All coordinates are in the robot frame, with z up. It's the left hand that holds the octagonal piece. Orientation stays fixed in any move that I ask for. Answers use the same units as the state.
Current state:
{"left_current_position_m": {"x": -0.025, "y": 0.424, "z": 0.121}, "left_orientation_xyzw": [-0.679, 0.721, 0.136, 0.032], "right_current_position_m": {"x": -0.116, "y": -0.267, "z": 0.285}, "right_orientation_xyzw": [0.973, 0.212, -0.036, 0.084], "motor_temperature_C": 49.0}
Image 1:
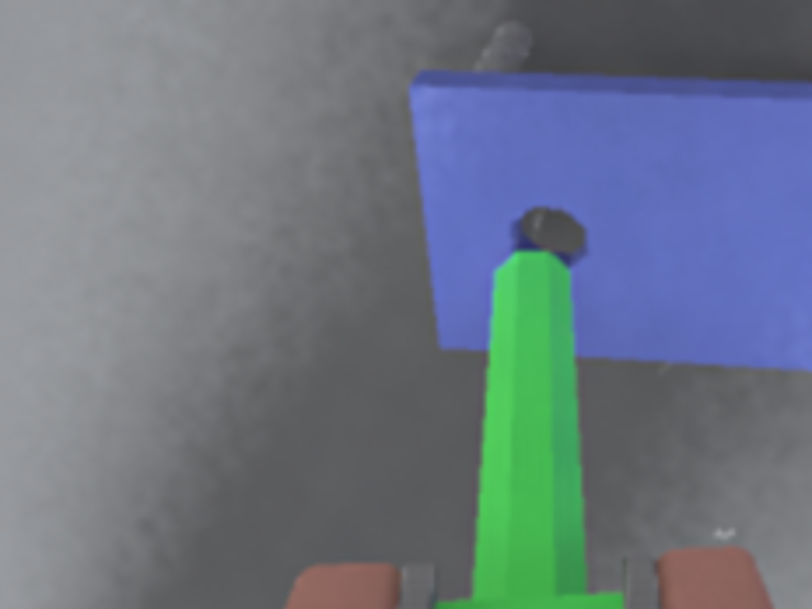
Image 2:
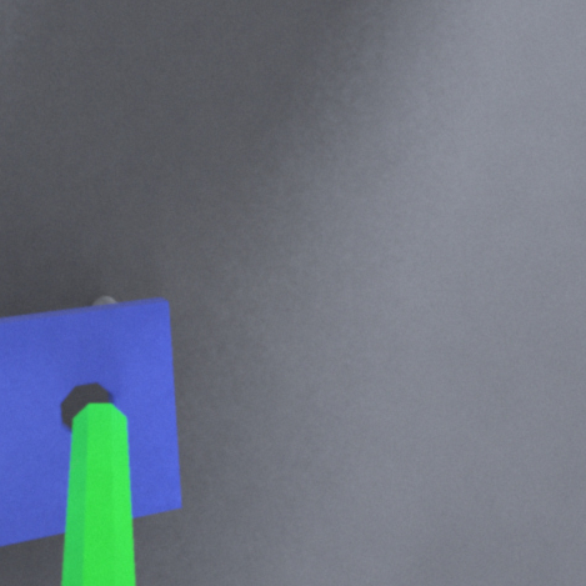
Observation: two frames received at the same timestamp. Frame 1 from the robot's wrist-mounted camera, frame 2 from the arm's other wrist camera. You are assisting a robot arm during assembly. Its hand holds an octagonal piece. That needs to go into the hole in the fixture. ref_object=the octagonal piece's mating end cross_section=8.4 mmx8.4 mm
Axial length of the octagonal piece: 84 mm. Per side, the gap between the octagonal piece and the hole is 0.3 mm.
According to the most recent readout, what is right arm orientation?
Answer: [0.973, 0.212, -0.036, 0.084]
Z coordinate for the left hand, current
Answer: 0.121 m
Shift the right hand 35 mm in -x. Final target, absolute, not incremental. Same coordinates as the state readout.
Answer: {"x": -0.151, "y": -0.267, "z": 0.285}
